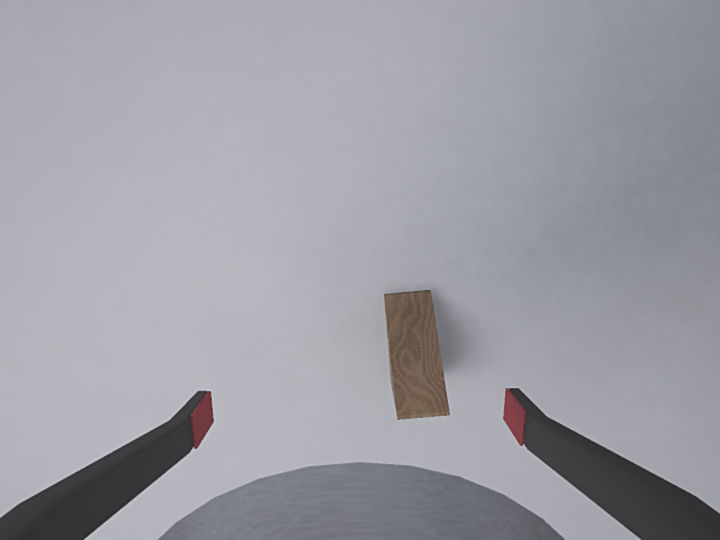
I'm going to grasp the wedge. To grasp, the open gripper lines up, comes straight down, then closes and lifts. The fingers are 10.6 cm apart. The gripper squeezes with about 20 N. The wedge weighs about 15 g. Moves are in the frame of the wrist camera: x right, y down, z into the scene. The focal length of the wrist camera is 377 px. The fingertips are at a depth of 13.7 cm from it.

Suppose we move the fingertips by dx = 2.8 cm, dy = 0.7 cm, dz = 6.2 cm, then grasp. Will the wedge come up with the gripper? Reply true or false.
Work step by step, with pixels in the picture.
Open fingertips: (311, 377) and (512, 375)
Their height above the table: 1.1 cm
Way in: clear.
The fingers overlap it by 2.4 cm from their tips.
Width at the pads: 2.5 cm
Once gripped, the pads press on it head-on.
Weight: about 15 g
Center of mass: (413, 359), 1.1 cm horizontally from the middle of where it's gripped
The pads can hold that.
Answer: true

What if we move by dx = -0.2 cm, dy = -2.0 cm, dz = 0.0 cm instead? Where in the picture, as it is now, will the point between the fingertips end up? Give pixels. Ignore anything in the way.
(354, 350)

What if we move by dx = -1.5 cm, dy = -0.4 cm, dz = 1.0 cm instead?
(321, 386)
